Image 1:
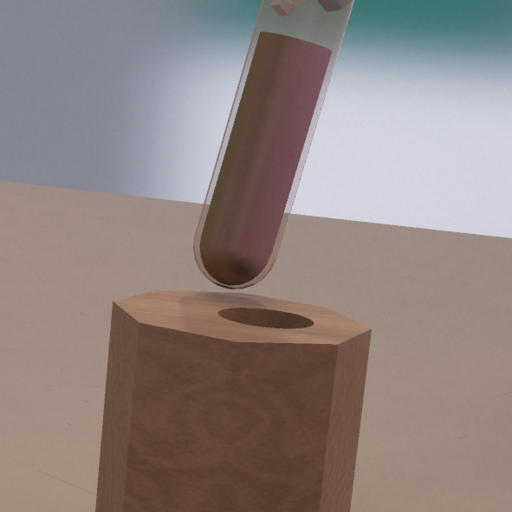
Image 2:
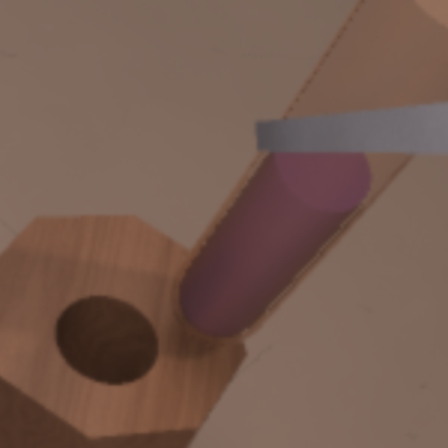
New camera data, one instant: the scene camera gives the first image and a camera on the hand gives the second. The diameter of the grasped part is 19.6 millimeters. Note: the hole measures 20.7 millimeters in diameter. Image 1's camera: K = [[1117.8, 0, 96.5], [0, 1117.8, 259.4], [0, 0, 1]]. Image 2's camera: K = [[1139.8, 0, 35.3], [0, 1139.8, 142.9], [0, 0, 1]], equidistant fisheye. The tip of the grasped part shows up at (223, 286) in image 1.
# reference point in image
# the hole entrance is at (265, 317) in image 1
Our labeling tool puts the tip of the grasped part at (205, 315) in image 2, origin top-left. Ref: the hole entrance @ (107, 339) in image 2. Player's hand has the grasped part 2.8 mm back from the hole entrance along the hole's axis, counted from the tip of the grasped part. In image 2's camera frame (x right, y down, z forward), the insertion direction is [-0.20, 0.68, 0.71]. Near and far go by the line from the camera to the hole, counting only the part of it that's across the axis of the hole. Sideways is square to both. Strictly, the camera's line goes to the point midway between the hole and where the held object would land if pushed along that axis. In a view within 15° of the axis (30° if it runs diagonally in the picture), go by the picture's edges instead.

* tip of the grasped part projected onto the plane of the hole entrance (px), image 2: (200, 323)

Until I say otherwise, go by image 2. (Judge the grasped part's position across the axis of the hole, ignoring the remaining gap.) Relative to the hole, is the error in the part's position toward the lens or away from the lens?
Away from the lens

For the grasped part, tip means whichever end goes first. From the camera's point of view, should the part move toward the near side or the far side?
Toward the near side.
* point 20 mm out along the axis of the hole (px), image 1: (275, 225)
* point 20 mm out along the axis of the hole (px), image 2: (134, 278)

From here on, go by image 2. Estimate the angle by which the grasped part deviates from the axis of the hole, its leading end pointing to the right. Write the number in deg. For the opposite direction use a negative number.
-5

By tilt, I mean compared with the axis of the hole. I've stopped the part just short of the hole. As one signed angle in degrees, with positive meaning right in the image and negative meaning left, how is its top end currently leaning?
5°
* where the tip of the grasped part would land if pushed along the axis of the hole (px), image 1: (222, 298)
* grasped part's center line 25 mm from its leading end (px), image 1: (254, 182)

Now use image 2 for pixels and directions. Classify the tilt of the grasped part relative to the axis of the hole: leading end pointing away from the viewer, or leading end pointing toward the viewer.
away

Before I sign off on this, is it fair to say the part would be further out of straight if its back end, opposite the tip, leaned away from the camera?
No
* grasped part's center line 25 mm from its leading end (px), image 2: (250, 259)

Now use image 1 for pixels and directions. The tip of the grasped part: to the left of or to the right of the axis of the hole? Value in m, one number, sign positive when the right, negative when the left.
-0.0099
